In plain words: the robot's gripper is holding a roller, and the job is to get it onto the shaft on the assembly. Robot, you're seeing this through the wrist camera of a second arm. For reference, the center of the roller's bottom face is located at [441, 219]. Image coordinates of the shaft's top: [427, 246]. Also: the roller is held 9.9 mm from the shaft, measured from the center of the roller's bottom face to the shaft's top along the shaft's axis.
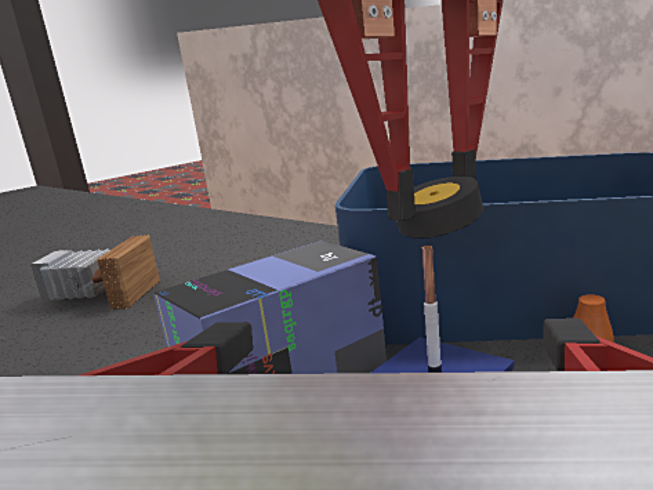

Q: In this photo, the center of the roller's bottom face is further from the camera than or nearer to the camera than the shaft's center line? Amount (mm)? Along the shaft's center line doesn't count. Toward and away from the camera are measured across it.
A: further, 10.0 mm

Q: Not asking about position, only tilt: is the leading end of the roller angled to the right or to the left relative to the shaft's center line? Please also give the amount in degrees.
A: right, 12 degrees

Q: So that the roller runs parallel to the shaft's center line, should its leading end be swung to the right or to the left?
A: left

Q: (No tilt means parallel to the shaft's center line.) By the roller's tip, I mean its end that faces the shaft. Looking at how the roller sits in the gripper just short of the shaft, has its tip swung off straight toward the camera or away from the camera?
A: Its tip has swung 5° away from the camera.

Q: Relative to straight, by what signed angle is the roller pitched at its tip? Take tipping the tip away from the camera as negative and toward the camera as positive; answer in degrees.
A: -5°
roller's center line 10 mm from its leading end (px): [436, 200]
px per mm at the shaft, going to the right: 2.2
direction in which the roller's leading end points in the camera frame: [0.26, 0.87, 0.43]
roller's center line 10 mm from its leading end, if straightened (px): [440, 198]
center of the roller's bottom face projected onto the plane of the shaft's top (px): [442, 239]
